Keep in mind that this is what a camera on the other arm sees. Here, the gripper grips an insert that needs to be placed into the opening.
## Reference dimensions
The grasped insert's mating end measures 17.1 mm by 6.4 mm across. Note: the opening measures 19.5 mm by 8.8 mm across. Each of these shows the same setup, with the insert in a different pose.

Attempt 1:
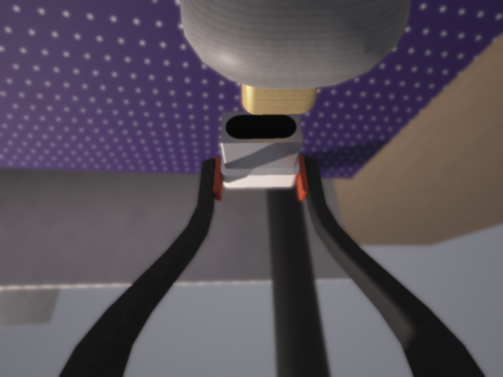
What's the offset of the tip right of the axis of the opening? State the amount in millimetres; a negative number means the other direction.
3.8
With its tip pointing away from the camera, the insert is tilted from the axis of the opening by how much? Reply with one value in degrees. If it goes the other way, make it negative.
0
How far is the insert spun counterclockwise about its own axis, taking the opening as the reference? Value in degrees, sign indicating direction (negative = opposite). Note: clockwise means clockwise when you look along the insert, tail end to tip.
0

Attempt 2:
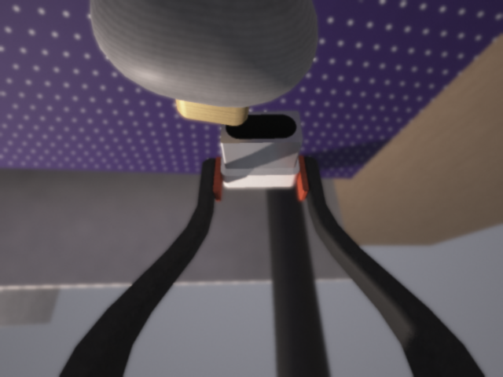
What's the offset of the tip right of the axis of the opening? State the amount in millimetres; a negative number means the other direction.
-12.1
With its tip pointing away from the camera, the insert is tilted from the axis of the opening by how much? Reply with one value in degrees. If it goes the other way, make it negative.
2
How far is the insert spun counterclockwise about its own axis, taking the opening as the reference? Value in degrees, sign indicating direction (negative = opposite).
-6
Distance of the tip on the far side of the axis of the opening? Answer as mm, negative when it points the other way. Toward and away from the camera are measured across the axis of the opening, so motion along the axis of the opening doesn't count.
-0.9

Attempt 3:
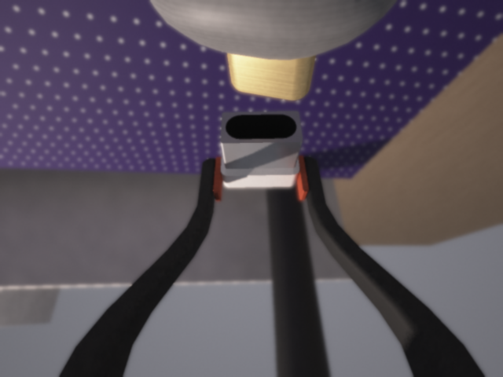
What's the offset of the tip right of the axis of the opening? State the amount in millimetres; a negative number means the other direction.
1.5
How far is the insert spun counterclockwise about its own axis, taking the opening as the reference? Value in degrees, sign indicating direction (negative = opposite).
-19
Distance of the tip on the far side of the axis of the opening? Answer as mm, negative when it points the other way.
-1.8
